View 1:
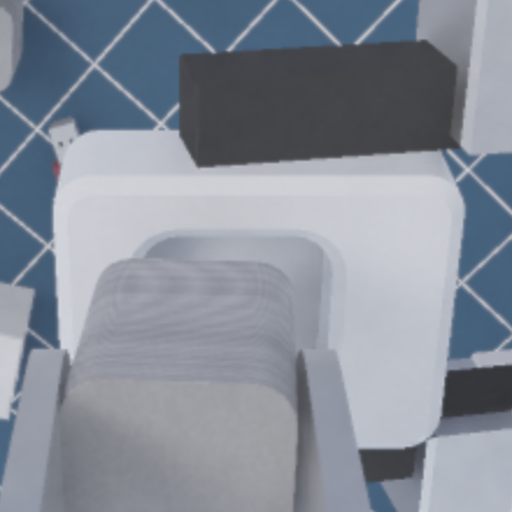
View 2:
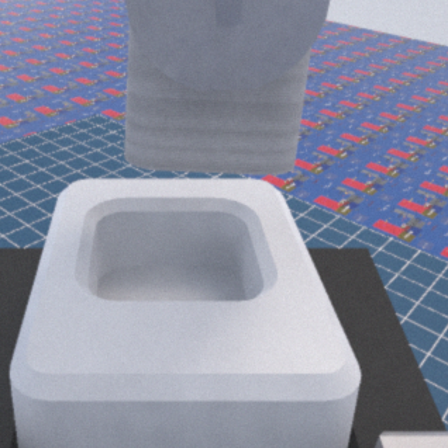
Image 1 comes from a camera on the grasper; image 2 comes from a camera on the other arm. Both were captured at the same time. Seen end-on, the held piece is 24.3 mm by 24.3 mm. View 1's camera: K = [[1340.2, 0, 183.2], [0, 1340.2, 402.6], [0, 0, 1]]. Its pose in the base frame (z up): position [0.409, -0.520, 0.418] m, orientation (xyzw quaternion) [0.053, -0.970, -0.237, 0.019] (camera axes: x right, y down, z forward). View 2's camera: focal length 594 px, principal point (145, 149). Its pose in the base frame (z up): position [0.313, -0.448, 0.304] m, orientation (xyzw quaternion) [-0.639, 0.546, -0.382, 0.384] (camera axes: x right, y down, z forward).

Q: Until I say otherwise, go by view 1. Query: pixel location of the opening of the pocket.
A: (235, 328)
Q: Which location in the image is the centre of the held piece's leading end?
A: (194, 350)
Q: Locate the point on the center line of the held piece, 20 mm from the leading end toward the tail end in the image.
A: (184, 430)
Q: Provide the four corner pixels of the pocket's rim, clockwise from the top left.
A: (138, 241), (336, 241), (325, 409), (141, 409)
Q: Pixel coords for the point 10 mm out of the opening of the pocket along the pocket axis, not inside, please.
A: (237, 365)
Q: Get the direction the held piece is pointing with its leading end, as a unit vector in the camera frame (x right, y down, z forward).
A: [0.06, -0.48, 0.87]
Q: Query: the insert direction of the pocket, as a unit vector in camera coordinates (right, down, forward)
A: [0.00, -0.52, 0.85]
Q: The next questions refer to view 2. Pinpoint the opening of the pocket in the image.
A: (173, 242)
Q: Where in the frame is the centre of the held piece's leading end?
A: (204, 143)
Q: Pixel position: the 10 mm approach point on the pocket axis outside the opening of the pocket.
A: (174, 184)
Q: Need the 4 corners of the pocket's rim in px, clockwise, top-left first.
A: (97, 202), (243, 202), (271, 293), (83, 293)
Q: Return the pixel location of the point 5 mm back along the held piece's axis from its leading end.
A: (206, 112)
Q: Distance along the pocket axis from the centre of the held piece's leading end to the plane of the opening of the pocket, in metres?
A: 0.0144 m
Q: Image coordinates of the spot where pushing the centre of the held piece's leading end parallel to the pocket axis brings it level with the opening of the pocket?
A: (200, 223)
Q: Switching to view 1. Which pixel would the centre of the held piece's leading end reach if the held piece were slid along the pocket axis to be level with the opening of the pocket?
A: (193, 297)
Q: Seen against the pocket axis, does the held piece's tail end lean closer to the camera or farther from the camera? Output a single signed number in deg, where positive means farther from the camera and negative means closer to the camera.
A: -3
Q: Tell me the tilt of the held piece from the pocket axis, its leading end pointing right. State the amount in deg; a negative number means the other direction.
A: +3
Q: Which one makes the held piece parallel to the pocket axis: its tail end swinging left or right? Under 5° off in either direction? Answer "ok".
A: ok
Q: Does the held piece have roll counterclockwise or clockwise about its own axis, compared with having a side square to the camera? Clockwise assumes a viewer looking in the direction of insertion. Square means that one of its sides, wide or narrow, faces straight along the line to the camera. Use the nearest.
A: counterclockwise
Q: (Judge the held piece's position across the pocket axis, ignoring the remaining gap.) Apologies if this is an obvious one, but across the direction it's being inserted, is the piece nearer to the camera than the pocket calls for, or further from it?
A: nearer
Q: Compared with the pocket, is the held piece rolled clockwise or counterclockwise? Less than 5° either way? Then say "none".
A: none
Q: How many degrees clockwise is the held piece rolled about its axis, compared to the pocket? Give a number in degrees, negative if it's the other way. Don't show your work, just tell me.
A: 0
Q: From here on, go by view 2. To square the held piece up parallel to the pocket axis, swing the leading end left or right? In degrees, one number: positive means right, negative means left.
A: +2
